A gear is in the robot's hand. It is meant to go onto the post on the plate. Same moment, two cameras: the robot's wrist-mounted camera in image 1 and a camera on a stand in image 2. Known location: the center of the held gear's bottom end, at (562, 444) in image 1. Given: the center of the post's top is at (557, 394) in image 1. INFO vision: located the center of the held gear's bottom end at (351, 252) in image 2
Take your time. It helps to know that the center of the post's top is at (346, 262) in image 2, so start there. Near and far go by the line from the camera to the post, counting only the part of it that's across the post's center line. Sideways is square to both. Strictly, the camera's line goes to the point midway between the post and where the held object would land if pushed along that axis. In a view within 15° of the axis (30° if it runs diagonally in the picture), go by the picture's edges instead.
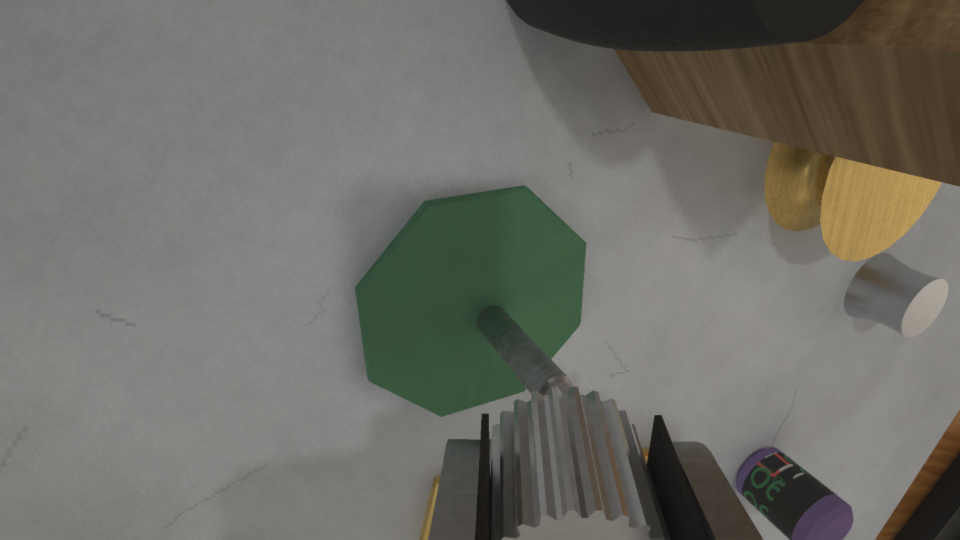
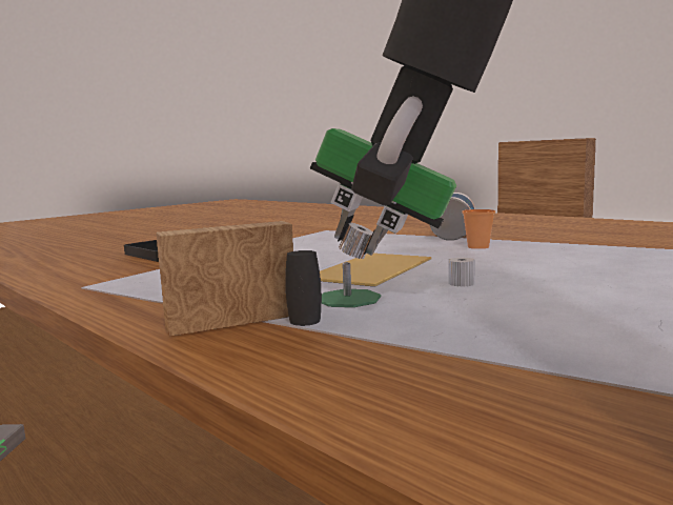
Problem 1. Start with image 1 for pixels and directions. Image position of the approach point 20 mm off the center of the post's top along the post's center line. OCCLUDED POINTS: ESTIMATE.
(629, 476)
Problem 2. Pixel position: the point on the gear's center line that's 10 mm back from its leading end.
(569, 495)
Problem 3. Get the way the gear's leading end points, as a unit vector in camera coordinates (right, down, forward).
[0.03, -0.45, 0.89]
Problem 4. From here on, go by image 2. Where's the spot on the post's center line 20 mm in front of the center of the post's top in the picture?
(345, 239)
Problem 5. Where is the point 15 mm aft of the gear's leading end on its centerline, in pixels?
(358, 236)
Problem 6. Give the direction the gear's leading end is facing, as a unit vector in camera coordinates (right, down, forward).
[-0.38, 0.88, 0.27]
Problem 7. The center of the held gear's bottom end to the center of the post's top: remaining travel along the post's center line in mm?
8.3 mm
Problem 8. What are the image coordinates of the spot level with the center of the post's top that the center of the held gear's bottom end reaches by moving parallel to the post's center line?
(351, 262)
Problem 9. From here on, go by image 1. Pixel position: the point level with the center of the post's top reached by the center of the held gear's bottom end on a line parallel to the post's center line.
(537, 412)
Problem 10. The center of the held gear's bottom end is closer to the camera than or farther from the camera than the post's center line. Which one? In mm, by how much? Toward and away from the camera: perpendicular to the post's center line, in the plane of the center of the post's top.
0.2 mm farther
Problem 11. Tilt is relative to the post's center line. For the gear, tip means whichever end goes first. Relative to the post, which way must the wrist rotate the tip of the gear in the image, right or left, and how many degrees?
Left, 21.6 degrees
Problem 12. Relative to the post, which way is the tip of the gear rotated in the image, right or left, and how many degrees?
Right, 21.6 degrees
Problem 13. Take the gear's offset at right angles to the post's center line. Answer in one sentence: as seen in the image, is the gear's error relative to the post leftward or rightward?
Its error is leftward.
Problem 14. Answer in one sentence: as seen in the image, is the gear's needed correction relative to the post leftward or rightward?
Its needed correction is rightward.
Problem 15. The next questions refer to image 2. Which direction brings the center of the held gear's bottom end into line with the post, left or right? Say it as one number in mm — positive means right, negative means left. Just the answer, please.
-4.4
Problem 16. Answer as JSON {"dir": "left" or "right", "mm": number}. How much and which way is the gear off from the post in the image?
{"dir": "right", "mm": 4.4}
